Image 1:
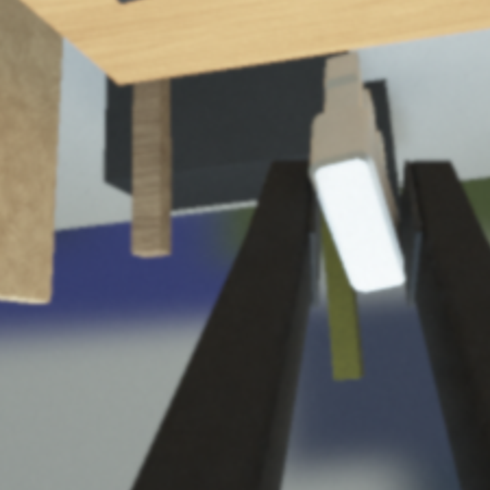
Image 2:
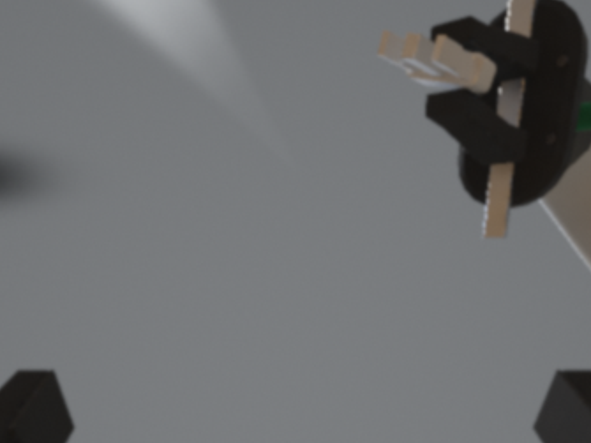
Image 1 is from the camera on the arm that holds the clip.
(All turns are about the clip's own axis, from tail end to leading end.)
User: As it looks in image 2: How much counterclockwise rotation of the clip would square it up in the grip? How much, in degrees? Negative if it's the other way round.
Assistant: 15.8

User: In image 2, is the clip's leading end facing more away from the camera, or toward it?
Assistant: Toward
